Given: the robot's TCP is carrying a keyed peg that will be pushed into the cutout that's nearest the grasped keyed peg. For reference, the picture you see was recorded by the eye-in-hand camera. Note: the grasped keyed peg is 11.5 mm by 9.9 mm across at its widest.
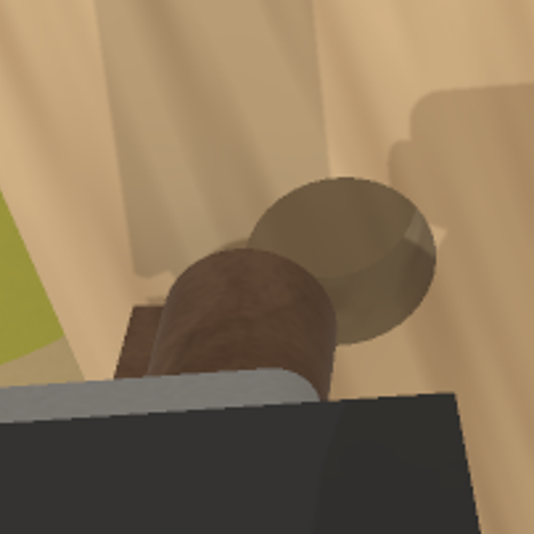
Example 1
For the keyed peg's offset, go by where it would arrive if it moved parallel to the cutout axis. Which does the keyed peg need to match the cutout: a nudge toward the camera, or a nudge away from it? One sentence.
It needs a nudge toward the camera.
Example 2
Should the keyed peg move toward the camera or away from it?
toward
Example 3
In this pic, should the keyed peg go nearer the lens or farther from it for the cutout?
Nearer
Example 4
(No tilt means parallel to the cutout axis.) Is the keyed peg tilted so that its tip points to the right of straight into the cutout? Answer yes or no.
yes
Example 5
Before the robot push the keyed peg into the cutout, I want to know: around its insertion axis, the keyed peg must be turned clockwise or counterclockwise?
Counterclockwise
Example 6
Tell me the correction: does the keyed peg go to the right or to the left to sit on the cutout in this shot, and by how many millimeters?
To the right, 5.6 millimeters
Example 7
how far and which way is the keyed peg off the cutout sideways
5.6 mm left
